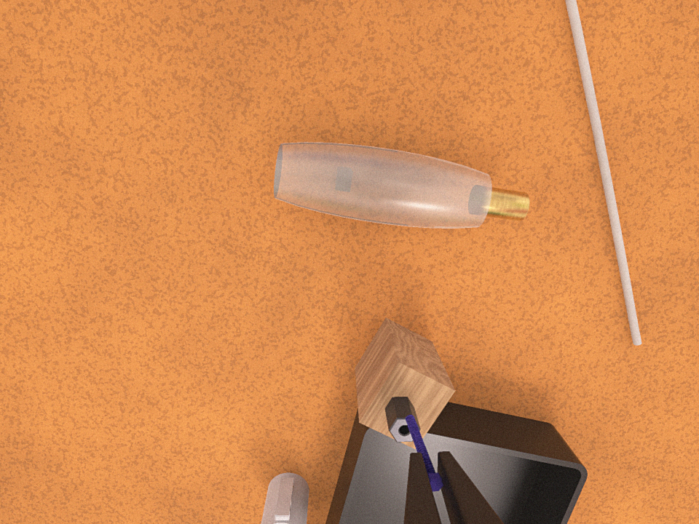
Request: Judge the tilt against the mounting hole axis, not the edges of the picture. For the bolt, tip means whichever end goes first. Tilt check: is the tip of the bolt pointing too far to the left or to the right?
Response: left
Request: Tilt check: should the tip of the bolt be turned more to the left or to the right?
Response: right
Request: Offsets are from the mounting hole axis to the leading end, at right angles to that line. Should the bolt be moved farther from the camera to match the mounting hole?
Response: Yes
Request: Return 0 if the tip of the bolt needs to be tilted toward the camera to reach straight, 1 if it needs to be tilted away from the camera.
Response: 1
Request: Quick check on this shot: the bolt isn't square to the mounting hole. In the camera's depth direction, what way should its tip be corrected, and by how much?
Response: Away from the camera, 10°
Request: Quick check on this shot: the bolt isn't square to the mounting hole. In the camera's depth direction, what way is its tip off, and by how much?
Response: Toward the camera, 10°
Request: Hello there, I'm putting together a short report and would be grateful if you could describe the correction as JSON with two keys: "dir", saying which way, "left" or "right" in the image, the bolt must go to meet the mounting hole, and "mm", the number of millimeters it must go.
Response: {"dir": "left", "mm": 2.5}
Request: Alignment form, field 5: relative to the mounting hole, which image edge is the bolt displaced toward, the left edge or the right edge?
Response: Right edge
